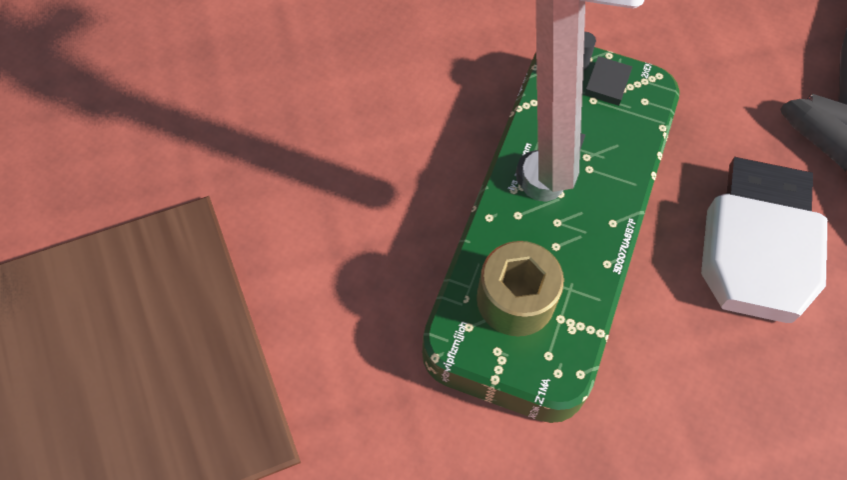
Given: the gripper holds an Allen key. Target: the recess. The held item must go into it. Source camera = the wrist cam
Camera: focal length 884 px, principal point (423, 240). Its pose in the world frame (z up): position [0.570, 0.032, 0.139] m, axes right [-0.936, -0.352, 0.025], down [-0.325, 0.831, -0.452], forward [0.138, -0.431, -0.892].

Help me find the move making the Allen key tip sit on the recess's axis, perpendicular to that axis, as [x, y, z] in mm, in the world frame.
[0.2, 16.9, 0.0]
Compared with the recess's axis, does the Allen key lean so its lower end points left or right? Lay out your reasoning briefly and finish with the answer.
Lower end at (558, 178)
30 mm back along its center line: (560, 25)
If it were straight, that would be at (597, 56)
The difference has a component of 44.8 px left
At about 7.88 px/mm, that's 44.8 / 7.88 = 5.7 mm
Its tail end leans asin(5.7 / 30) = 11° that way, so its lower end points right
Answer: right
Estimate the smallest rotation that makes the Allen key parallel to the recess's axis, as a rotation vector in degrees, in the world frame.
[-7, -11, 0]
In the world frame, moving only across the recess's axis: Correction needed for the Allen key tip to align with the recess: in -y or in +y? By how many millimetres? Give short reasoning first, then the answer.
Move right ≈ -0.8 mm, along [-1.00, -0.04, 0.00]
Move away from the camera ≈ -16.9 mm, along [0.04, -1.00, 0.00]
y: -0.8 × -0.04 + -16.9 × -1.0 = 16.9 mm
Answer: 16.9 mm +y
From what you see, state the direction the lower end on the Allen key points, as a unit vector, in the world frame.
[-0.19, 0.13, -0.97]
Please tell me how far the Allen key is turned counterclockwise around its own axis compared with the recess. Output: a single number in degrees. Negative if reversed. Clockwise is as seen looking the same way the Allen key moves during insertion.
-1
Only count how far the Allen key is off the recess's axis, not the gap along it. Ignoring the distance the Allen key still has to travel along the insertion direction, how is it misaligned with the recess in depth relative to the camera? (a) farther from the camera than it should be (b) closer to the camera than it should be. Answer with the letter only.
a
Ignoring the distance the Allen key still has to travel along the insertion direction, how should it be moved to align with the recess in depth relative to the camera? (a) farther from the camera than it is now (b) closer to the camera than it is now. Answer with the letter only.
b
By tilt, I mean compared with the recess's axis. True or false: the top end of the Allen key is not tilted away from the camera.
False
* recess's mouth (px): (522, 276)
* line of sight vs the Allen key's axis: 41°
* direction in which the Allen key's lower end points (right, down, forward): [0.11, 0.61, 0.79]
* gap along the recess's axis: 2.5 mm
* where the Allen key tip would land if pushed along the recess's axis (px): (556, 186)
